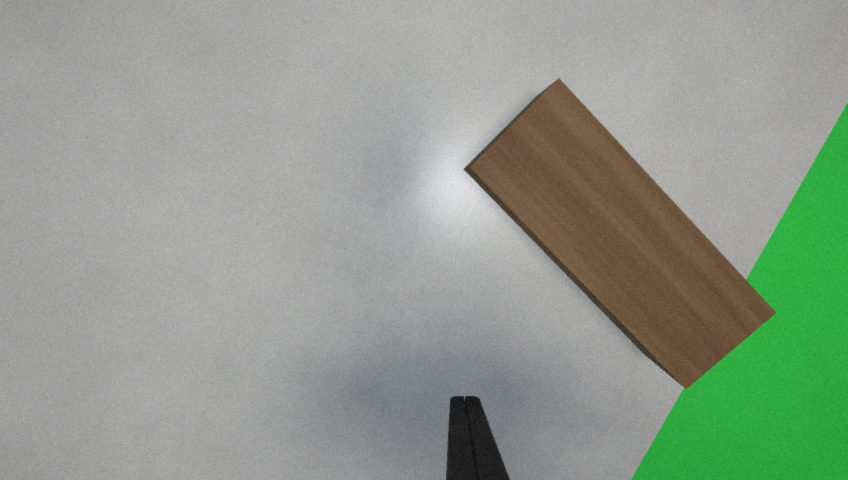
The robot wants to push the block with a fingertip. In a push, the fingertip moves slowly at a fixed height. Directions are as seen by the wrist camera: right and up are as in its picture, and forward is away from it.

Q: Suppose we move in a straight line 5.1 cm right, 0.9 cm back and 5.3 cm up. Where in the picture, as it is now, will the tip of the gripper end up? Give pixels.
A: [633, 239]

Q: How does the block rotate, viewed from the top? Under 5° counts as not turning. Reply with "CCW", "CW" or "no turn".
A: CCW
